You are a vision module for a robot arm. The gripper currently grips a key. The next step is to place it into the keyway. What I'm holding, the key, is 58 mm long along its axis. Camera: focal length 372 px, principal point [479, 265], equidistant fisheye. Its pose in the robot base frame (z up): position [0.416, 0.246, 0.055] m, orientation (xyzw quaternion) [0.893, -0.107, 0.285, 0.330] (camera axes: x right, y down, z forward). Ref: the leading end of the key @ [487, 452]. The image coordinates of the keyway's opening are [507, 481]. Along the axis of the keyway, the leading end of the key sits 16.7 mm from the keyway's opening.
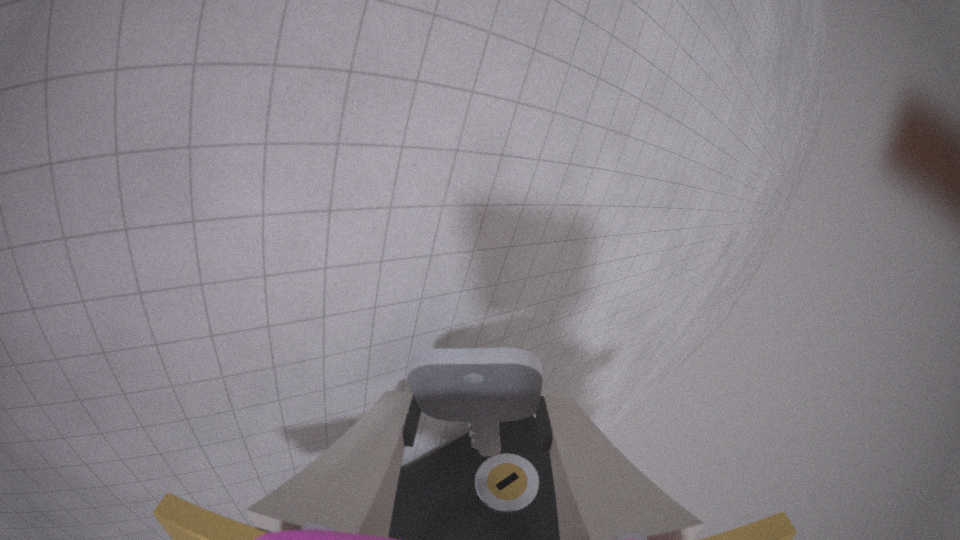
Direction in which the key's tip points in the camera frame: [0.07, 0.73, 0.68]
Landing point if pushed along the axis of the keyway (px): [485, 469]
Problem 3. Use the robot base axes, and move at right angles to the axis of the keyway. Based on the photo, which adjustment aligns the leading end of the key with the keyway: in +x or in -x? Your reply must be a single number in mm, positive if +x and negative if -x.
3
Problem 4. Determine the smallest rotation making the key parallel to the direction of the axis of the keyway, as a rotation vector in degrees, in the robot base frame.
[0, 0, -6]
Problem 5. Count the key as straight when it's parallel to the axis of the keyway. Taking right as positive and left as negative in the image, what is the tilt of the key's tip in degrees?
4°
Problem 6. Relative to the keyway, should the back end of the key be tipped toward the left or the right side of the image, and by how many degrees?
Toward the right side, 4 degrees
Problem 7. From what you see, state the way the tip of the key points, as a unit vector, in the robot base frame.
[0.08, -1.00, 0.01]
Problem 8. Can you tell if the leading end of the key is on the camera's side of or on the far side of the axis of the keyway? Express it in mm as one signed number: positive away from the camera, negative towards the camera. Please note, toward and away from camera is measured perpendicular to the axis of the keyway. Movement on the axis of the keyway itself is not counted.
3
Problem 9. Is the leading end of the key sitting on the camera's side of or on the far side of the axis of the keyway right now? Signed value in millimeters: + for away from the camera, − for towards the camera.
3
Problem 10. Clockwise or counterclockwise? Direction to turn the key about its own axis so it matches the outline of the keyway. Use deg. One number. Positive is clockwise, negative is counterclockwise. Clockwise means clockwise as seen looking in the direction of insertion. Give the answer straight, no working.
-37
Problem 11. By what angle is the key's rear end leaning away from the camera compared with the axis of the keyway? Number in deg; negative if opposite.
-4
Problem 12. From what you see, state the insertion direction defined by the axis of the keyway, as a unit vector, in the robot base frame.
[-0.02, -1.00, 0.00]
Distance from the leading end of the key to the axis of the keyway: 9 mm
